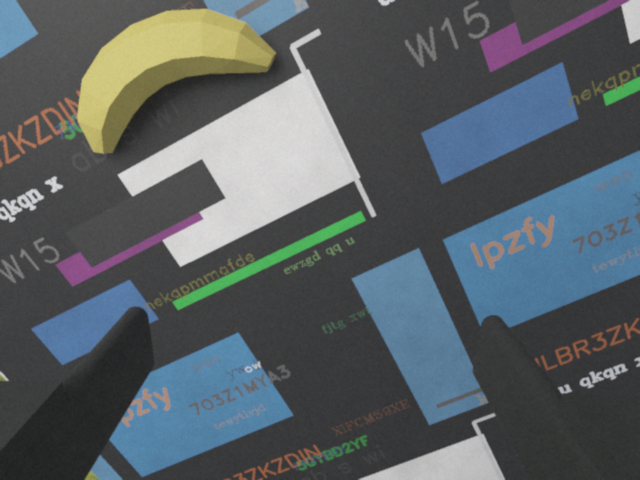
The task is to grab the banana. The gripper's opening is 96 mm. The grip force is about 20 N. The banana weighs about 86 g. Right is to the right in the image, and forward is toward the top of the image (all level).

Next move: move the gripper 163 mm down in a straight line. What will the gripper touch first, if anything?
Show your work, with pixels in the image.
Path of the gripper's tip: (314, 341) to (318, 202)
Height above the table: 177 mm to 14 mm
Nothing is in the way.
Answer: Nothing
